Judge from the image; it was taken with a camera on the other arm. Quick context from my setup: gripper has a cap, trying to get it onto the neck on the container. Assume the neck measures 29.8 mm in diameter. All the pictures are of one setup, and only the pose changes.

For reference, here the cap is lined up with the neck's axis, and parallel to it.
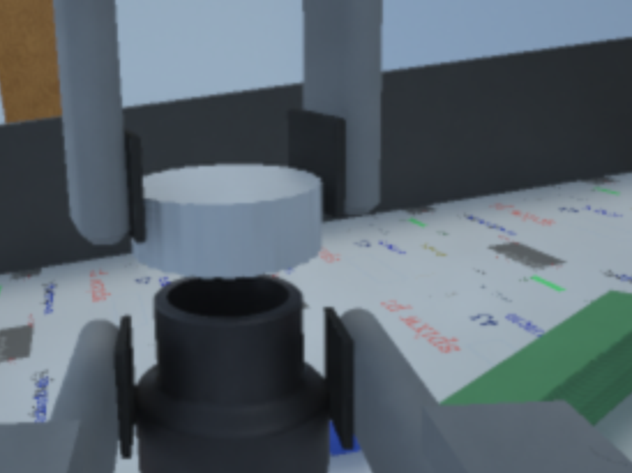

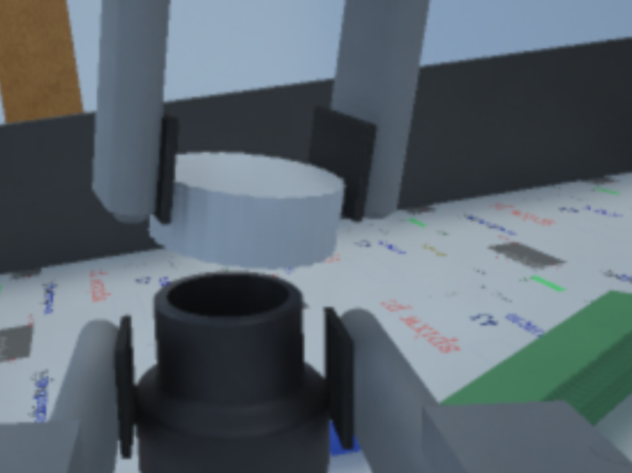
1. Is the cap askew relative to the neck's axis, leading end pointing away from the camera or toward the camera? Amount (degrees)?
away, 2 deg
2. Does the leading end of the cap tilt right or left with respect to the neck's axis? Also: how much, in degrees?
left, 7 deg
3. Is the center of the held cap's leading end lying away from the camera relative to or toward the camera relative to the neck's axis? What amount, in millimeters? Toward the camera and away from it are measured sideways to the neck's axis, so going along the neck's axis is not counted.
away, 2.4 mm
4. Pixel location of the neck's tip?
[227, 294]

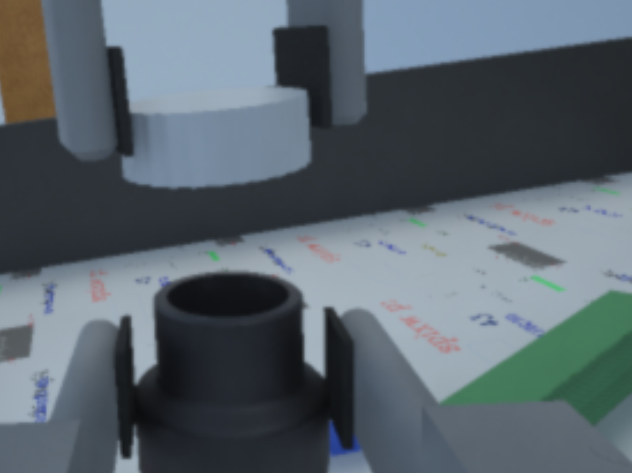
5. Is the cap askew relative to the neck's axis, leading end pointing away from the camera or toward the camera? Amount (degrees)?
away, 1 deg
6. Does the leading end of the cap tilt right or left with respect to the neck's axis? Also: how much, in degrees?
right, 3 deg
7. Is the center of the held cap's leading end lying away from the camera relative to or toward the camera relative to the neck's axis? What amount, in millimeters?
away, 4.2 mm
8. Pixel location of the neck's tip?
[227, 294]

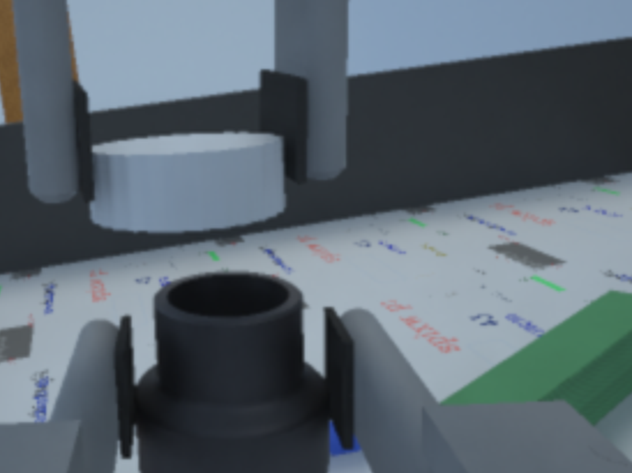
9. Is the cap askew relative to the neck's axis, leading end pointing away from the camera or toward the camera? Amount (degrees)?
toward, 3 deg
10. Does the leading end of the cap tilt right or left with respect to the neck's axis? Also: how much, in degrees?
right, 1 deg
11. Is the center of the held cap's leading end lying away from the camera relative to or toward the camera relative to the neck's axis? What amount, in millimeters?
toward, 2.2 mm
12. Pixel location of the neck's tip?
[227, 294]

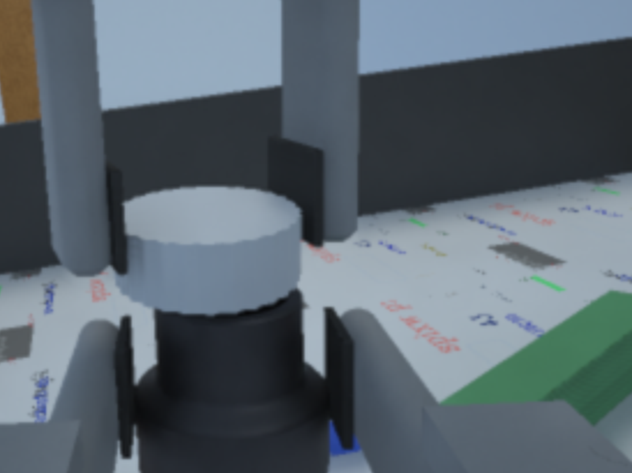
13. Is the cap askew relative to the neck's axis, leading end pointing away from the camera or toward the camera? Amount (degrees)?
away, 4 deg
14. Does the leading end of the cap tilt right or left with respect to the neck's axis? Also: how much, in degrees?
left, 1 deg
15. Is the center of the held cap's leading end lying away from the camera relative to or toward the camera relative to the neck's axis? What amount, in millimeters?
away, 0.8 mm
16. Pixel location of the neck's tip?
[227, 294]

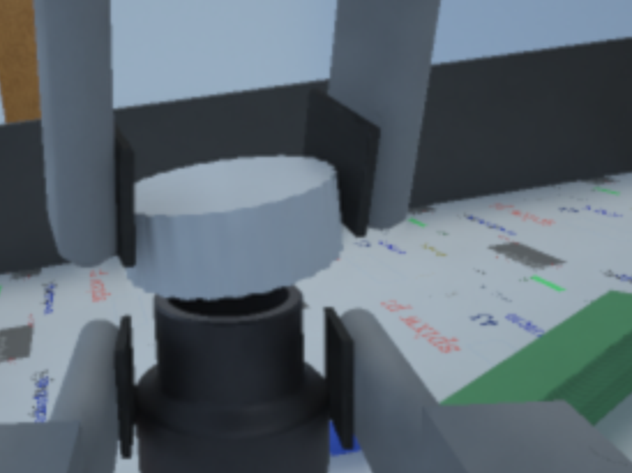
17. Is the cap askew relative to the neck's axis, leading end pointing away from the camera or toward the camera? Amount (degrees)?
away, 1 deg
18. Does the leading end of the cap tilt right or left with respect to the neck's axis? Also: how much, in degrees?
right, 6 deg
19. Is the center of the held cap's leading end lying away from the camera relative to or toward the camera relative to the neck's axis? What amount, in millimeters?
toward, 18.9 mm
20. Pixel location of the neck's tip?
[227, 294]

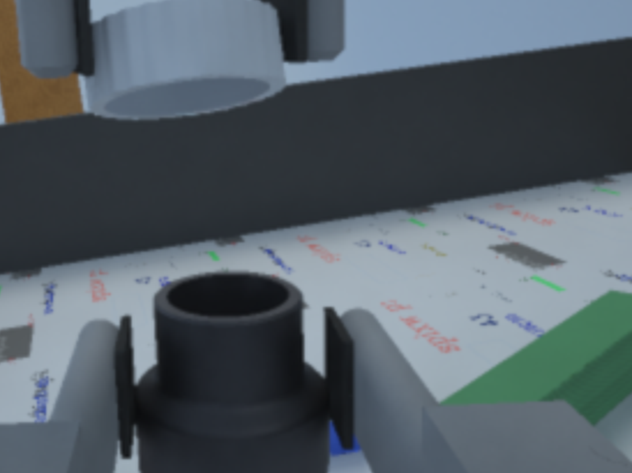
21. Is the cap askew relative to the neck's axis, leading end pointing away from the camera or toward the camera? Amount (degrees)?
toward, 16 deg
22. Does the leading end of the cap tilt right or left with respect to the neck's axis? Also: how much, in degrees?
right, 5 deg
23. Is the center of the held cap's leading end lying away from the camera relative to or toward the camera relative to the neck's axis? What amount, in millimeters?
toward, 1.5 mm
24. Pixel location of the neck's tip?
[227, 294]

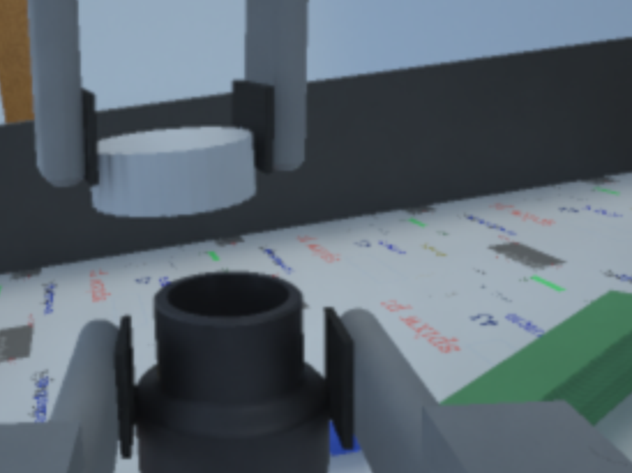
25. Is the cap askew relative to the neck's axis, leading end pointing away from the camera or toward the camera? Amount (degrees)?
0 deg
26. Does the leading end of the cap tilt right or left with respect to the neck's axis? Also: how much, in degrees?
right, 2 deg
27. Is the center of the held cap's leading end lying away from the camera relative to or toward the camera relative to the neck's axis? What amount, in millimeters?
away, 24.0 mm
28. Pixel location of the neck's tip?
[227, 294]
